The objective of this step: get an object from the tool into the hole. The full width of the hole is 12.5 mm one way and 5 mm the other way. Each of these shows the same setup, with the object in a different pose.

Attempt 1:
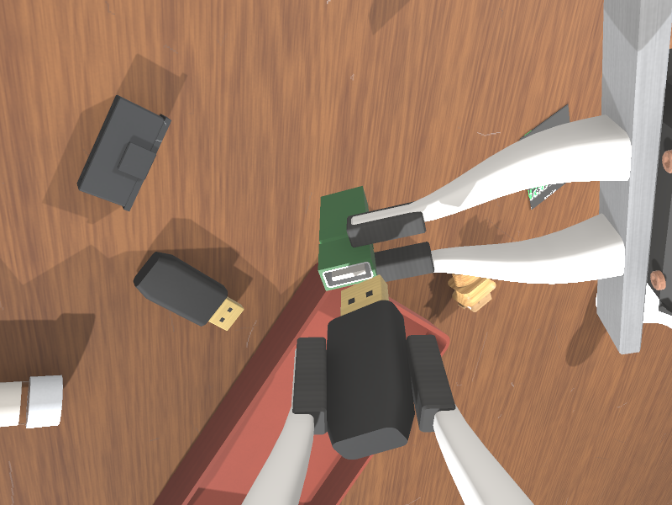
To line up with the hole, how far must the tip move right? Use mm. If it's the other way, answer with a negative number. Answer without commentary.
-4.1

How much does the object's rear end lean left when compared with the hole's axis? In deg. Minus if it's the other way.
2.0

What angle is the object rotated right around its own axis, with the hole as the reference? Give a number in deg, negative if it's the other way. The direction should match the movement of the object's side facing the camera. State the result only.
-15.1

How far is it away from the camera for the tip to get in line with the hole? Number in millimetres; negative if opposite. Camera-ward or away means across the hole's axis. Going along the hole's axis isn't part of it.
-0.8

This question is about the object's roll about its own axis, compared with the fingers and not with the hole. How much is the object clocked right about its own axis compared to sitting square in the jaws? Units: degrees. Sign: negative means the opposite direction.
-31.1
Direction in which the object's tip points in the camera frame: [0.02, -0.64, 0.77]

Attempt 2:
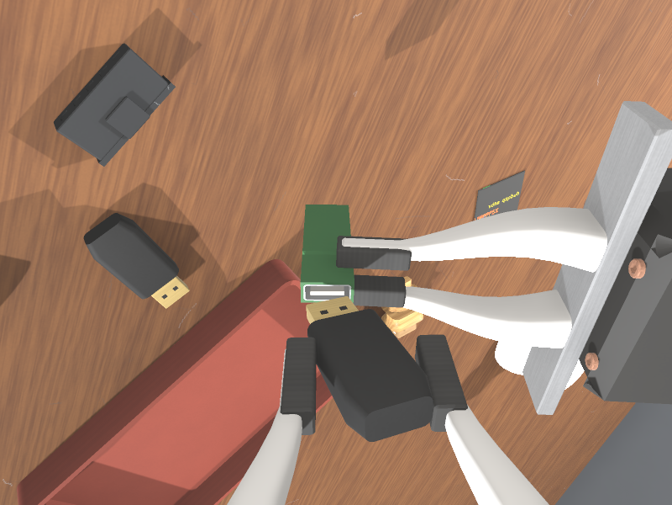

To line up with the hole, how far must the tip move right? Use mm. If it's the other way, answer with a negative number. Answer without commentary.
0.0

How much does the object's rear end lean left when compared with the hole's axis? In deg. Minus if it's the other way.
-18.1

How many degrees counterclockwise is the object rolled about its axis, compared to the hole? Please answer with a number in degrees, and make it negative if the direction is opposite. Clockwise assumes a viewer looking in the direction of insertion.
1.7

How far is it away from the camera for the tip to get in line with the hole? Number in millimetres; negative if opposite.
0.0

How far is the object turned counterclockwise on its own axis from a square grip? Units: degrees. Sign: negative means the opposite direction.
1.8
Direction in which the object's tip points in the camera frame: [-0.33, -0.39, 0.86]

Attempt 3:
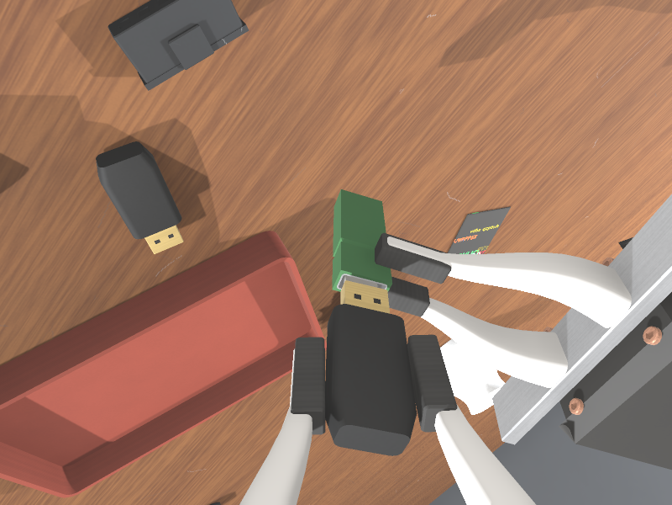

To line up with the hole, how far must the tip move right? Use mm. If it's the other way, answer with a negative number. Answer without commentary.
-0.5

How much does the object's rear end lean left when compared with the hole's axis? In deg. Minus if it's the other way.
0.1

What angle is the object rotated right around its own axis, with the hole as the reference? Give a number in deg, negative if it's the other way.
-2.3

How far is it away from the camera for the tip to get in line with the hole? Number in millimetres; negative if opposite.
1.5

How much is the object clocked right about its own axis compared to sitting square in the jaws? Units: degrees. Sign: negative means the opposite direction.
16.5
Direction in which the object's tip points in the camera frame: [0.01, -0.60, 0.80]

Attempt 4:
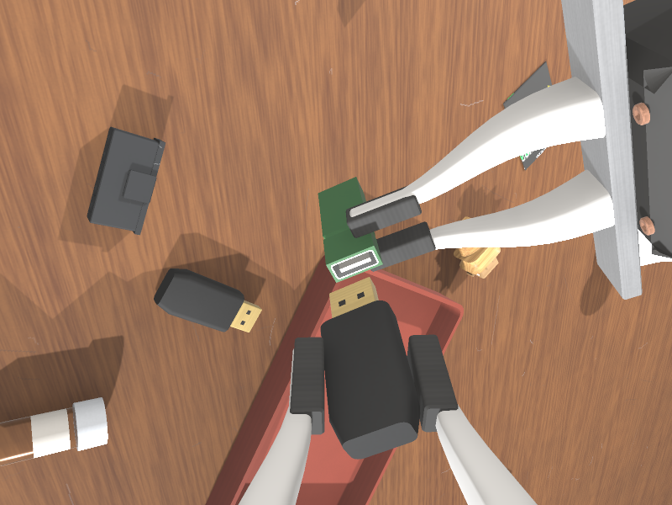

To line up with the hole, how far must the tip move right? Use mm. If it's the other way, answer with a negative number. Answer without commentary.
1.9

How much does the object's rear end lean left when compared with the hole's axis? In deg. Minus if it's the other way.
-0.5

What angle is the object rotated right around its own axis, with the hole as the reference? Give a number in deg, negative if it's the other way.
-1.6

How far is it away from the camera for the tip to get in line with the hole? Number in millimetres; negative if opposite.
1.5

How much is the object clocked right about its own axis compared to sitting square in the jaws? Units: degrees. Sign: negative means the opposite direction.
-24.9
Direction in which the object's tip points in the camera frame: [-0.10, -0.60, 0.79]

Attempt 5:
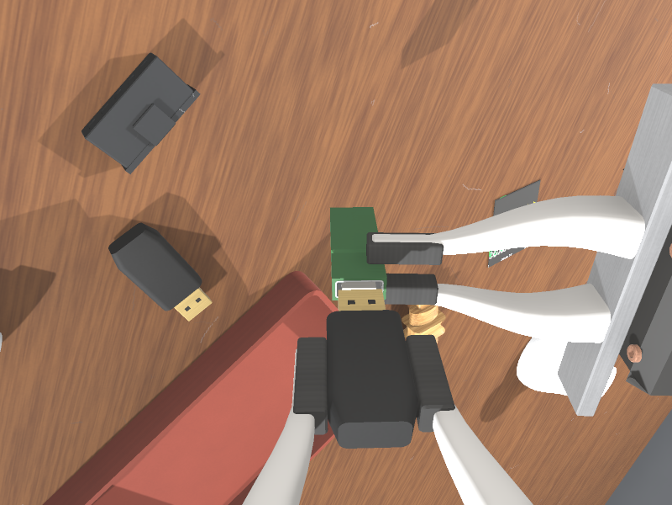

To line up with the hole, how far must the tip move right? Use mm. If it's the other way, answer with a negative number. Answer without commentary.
0.0

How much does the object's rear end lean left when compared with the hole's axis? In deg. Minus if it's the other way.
0.0

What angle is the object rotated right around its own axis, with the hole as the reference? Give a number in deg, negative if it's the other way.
0.0

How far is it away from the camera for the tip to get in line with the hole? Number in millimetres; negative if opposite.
0.0

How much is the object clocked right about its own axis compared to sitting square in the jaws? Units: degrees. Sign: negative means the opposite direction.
0.0
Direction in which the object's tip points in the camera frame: [-0.02, -0.53, 0.85]

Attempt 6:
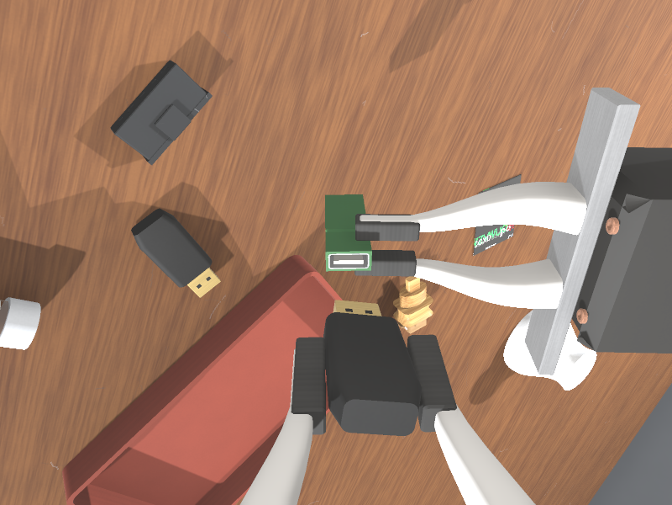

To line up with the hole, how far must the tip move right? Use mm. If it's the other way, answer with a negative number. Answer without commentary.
-0.7

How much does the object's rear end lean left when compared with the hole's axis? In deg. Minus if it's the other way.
-3.4

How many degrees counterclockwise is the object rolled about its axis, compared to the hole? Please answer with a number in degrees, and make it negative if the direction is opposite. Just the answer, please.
-8.7

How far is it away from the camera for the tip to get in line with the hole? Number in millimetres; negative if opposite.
2.7

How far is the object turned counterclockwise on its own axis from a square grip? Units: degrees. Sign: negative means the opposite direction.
-8.5
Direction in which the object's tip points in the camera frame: [-0.07, -0.36, 0.93]

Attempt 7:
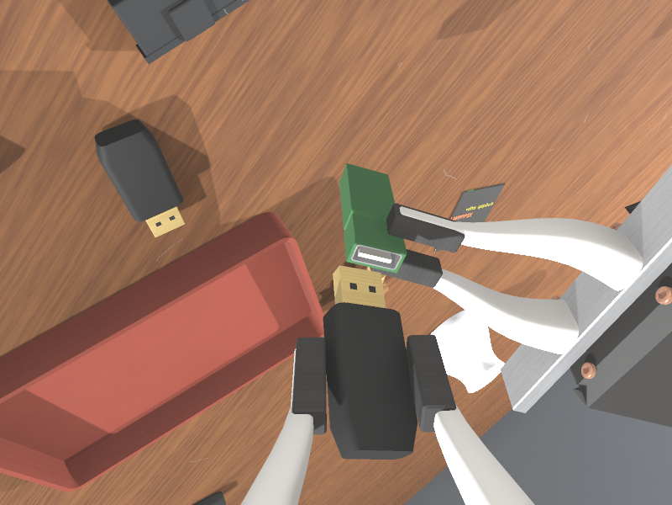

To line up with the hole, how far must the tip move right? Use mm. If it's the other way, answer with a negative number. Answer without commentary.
5.8

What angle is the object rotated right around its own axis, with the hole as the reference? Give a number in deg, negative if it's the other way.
4.6

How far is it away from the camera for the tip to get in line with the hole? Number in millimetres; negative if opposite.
2.2

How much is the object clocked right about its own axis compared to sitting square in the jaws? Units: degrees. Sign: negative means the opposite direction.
23.5
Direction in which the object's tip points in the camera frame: [-0.07, -0.83, 0.56]
